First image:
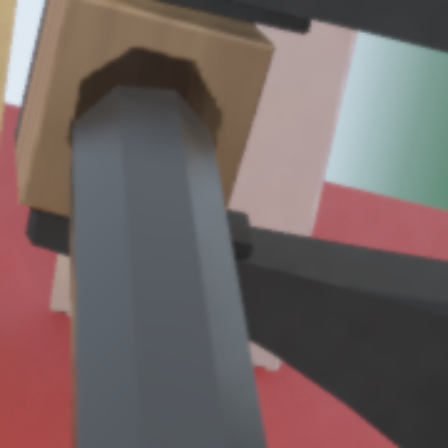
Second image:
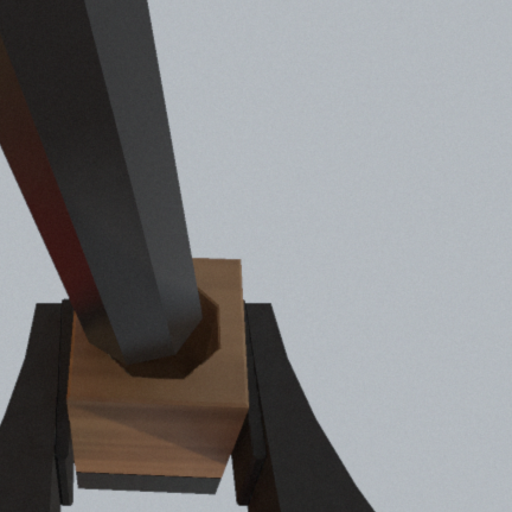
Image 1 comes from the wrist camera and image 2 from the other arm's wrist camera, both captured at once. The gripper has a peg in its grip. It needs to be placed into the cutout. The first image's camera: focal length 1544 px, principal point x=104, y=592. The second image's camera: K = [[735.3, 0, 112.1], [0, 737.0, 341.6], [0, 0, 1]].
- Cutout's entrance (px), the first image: x=145, y=127
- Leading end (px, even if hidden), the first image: x=139, y=150
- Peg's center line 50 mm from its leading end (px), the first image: x=162, y=407
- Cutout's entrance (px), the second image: x=158, y=324
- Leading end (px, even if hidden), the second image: x=143, y=315
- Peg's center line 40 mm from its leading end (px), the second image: x=66, y=63
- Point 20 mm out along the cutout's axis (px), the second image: x=169, y=227
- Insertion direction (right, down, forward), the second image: [0.00, 0.50, 0.87]
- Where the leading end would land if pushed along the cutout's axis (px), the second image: x=142, y=322
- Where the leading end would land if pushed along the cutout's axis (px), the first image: x=138, y=146
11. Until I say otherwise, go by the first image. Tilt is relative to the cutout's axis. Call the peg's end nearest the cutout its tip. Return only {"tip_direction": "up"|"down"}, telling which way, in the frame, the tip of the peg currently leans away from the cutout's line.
{"tip_direction": "up"}
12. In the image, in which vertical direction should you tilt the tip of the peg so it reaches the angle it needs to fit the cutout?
Down
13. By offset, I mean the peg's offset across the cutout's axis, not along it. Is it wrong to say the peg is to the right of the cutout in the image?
Yes
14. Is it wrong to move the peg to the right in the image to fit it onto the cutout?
No
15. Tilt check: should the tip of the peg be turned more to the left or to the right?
left
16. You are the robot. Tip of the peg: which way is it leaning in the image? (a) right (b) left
a
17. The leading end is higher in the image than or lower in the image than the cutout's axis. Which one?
Lower
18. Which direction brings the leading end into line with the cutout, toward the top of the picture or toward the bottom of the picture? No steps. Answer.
Up
